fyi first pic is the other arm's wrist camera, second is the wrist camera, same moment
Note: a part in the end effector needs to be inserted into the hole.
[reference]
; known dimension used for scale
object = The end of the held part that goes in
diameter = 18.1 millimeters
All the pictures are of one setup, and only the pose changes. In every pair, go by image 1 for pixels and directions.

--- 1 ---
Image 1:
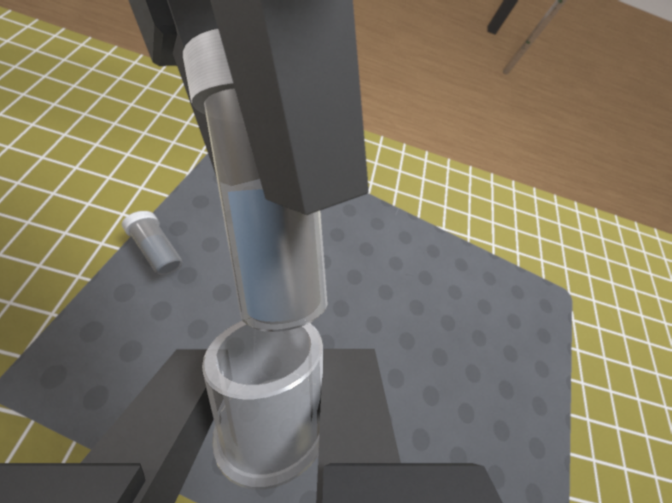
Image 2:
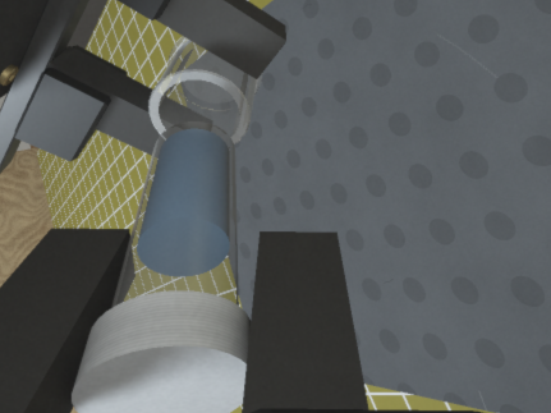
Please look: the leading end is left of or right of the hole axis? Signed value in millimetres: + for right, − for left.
4.9
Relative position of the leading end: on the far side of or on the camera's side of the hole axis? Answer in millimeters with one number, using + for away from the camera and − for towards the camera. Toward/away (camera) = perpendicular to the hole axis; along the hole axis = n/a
1.8
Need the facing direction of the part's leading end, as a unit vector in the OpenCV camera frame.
[0.07, 0.97, 0.24]

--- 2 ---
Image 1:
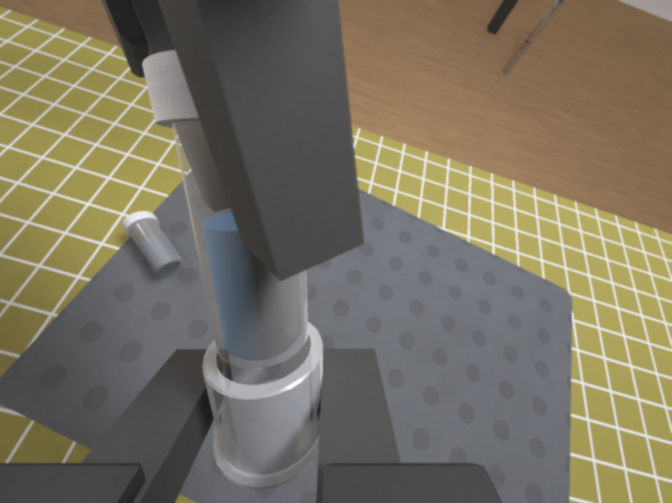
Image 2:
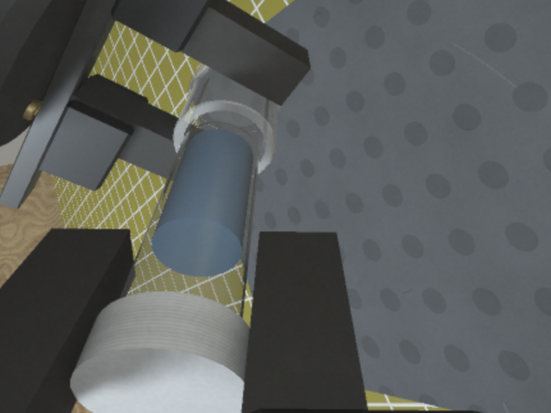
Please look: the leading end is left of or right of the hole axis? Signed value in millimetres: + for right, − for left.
0.0
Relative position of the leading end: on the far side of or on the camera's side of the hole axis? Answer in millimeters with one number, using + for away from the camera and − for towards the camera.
-0.5
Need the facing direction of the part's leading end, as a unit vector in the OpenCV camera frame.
[0.00, 0.93, 0.36]
